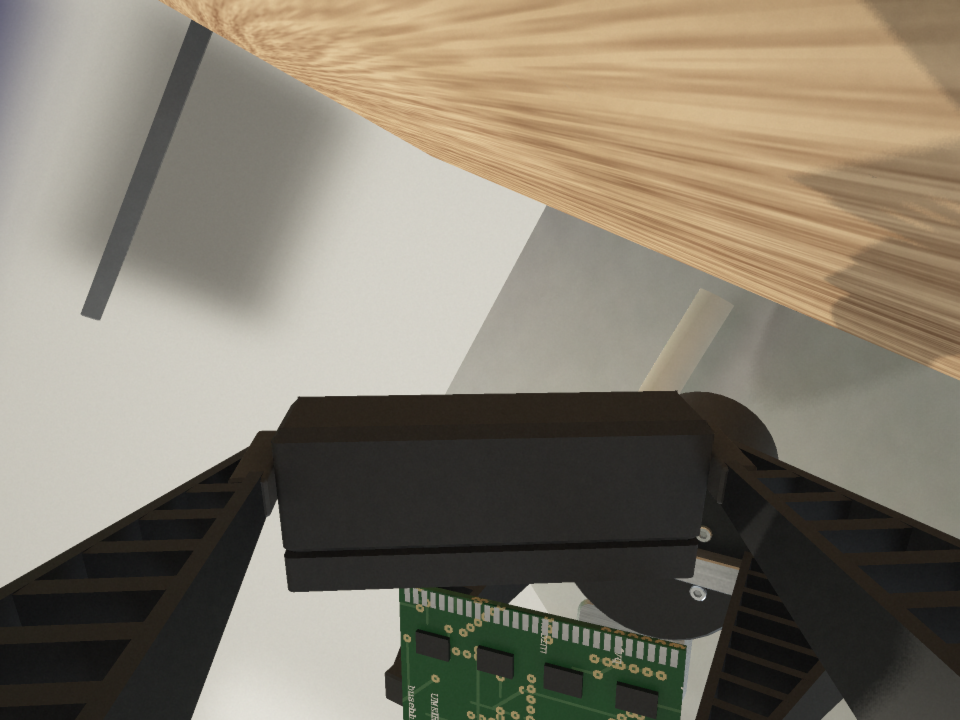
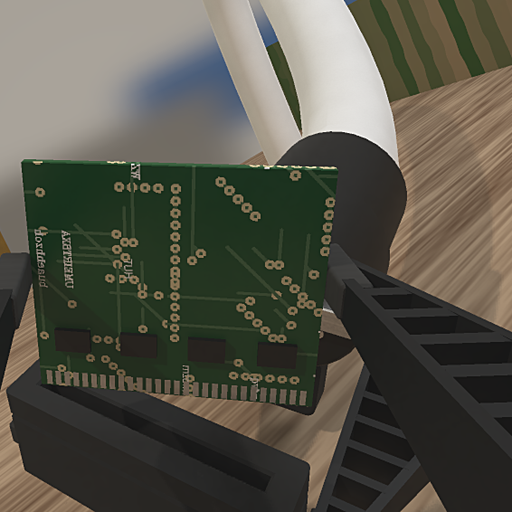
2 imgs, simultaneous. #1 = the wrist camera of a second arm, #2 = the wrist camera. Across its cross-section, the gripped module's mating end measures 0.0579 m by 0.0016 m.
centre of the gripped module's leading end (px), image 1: [531, 611]
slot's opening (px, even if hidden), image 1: [491, 555]
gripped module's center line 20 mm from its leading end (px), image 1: [529, 697]
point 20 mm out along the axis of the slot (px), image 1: [490, 639]
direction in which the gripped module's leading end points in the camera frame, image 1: [0.00, -0.97, -0.23]
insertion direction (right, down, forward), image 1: [0.01, -0.94, -0.33]
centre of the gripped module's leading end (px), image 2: [172, 392]
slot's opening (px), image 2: [142, 424]
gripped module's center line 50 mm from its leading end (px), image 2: [173, 173]
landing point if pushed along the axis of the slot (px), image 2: [175, 434]
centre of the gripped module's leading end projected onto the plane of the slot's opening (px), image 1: [533, 558]
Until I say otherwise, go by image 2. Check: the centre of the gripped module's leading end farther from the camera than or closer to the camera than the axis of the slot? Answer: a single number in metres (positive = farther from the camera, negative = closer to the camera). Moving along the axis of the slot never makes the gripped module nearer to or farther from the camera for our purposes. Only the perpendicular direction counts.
-0.0035
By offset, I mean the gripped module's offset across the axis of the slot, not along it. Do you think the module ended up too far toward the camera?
Yes
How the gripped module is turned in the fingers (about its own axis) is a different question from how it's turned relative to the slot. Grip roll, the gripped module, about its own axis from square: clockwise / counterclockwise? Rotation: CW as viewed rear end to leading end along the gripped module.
clockwise
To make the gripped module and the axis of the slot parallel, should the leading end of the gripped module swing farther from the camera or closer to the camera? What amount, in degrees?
farther, 5°
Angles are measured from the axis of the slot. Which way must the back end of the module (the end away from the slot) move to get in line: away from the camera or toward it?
Toward it
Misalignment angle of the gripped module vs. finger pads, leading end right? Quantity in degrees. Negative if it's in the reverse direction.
0
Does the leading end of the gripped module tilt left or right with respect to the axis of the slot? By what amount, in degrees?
left, 4°
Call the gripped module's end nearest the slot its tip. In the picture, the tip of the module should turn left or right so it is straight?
right
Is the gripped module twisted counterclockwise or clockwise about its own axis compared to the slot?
counterclockwise
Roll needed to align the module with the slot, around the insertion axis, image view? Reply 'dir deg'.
cw 25
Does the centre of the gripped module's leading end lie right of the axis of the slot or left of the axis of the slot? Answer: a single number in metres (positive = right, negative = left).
0.0072
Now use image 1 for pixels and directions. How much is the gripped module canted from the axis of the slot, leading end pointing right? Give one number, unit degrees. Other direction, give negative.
-1
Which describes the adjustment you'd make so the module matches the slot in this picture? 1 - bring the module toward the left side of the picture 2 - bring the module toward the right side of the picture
1
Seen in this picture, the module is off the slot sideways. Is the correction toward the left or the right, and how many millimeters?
Toward the left, 8.0 mm
